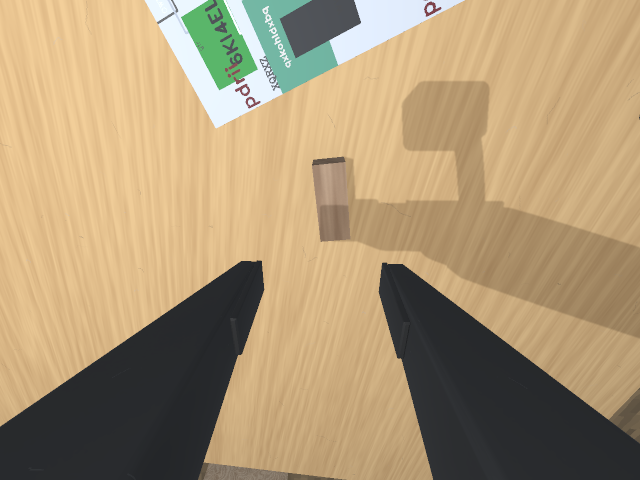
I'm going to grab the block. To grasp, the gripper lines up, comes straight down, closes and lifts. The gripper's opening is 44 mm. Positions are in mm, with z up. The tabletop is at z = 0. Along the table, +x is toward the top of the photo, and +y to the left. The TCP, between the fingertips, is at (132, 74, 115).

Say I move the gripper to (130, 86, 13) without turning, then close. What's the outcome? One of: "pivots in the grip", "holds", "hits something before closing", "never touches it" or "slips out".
hits something before closing
